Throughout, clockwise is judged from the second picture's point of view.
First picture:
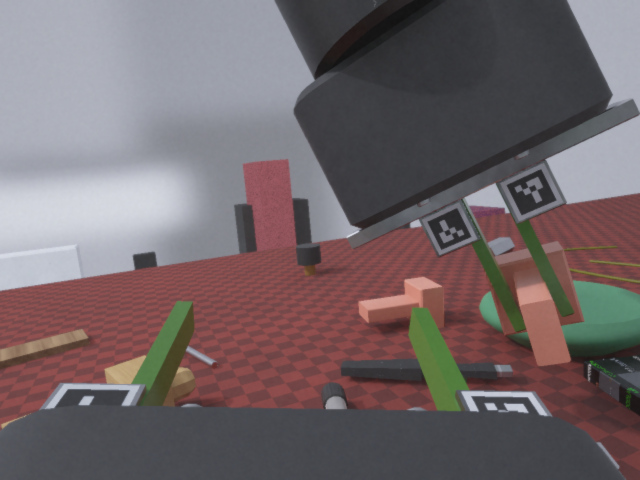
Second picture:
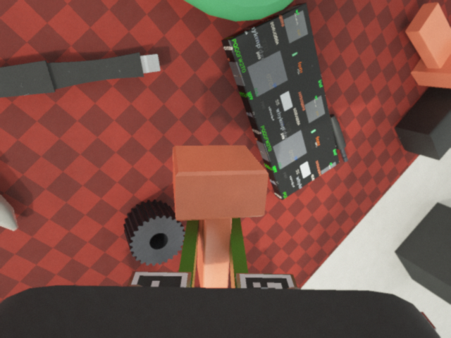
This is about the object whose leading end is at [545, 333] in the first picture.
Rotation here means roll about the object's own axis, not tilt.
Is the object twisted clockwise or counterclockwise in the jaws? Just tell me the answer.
Counterclockwise
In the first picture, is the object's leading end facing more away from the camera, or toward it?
Toward
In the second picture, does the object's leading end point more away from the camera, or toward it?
Away
